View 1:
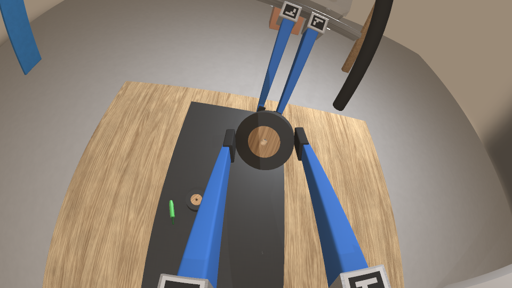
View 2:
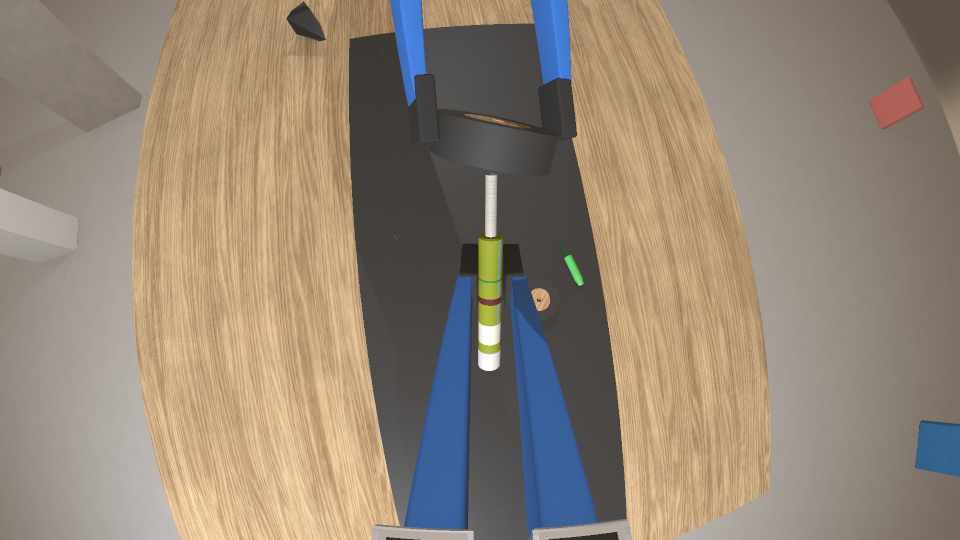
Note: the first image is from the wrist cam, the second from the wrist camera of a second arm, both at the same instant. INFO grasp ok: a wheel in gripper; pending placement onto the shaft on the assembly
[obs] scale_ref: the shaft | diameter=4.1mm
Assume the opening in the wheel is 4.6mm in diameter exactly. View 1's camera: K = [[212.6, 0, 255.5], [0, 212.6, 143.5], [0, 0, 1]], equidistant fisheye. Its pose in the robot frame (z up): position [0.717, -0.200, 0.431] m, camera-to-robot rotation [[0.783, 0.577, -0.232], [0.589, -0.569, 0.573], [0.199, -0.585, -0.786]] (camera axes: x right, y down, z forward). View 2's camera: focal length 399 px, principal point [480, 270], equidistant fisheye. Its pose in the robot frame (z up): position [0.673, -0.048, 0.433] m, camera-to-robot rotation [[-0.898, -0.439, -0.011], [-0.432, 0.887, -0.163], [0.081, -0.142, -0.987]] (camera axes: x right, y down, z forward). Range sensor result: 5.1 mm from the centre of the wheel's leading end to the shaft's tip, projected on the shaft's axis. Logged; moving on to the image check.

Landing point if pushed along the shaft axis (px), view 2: [489, 175]
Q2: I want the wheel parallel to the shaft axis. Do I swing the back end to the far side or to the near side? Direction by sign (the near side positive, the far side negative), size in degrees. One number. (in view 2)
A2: -0.4
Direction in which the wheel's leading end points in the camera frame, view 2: [-0.19, 0.88, 0.43]
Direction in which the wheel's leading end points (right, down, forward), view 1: [0.18, -0.25, 0.95]
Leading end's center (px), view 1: [266, 137]
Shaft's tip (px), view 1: [264, 136]
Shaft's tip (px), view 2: [491, 174]
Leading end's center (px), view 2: [489, 160]
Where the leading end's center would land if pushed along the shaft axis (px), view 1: [266, 135]
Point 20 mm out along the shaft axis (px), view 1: [265, 145]
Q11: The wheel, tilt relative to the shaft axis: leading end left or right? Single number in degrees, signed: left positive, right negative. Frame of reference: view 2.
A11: 11.0
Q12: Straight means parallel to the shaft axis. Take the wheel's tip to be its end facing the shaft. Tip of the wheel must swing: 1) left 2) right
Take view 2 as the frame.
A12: 2
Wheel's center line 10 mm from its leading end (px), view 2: [495, 131]
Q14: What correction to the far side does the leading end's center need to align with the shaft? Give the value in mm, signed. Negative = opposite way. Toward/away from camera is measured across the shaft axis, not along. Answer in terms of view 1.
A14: 0.8
